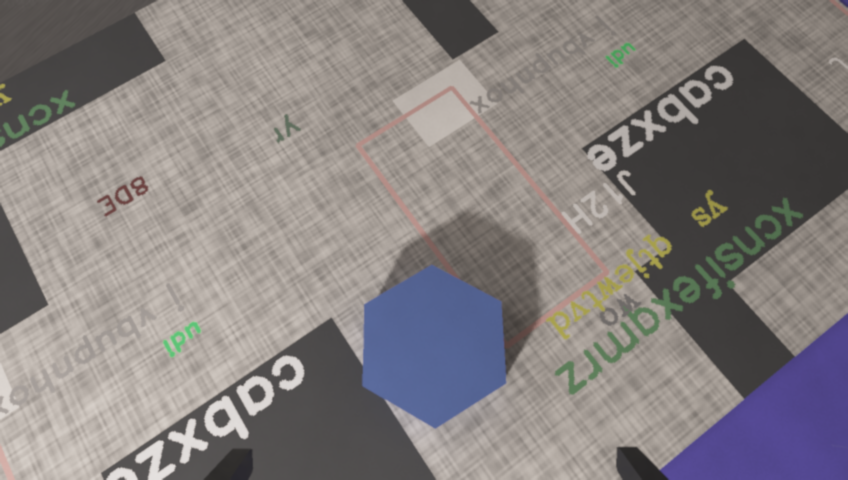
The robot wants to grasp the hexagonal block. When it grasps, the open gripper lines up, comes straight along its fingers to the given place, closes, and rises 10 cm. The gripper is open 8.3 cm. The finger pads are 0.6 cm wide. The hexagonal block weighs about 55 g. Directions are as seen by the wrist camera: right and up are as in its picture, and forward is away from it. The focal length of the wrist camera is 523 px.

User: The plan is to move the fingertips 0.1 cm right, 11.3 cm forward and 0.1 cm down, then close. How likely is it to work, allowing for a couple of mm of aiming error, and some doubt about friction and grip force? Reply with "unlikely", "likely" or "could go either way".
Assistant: likely

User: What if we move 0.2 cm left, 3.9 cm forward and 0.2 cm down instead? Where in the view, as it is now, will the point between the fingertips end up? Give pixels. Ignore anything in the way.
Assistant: (423, 412)

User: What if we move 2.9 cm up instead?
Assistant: (433, 330)
